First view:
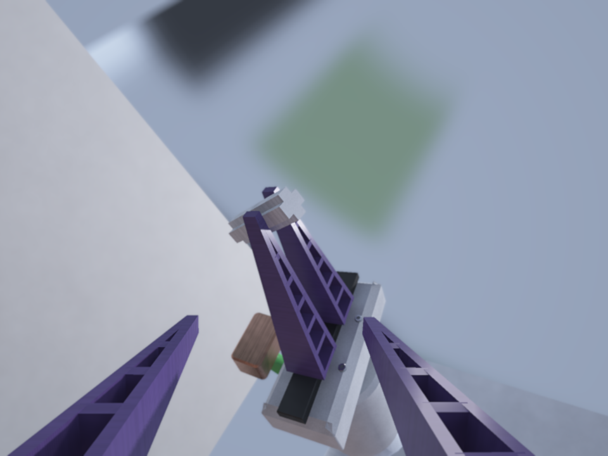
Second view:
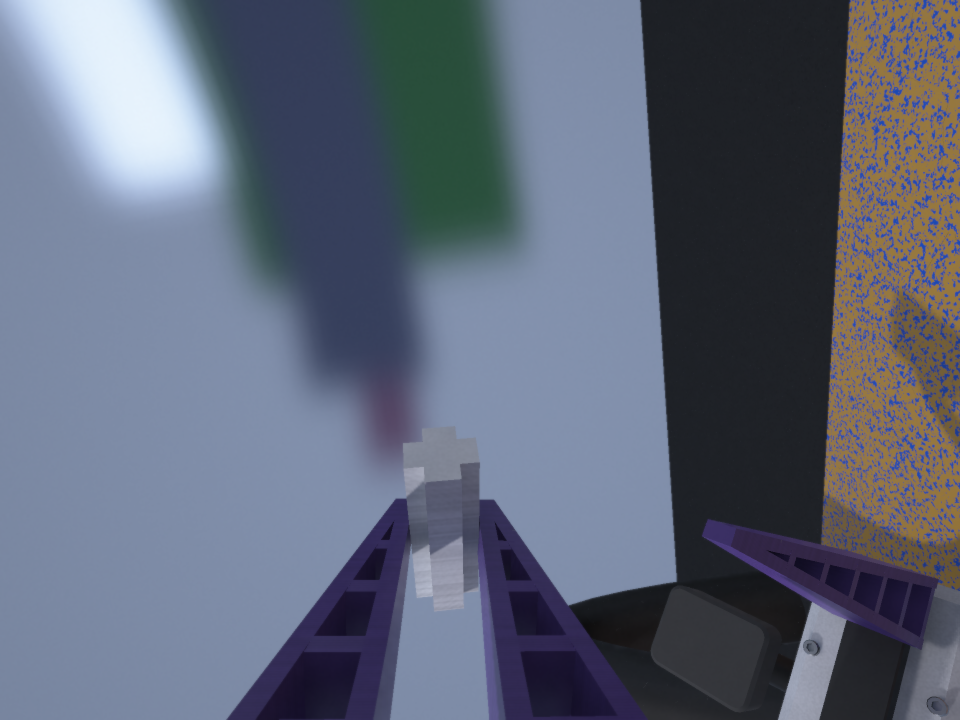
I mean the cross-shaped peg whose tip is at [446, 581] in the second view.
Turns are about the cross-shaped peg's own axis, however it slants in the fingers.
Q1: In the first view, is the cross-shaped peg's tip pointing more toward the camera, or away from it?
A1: Toward
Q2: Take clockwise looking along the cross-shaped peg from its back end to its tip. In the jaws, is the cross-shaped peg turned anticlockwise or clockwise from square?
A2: Anticlockwise
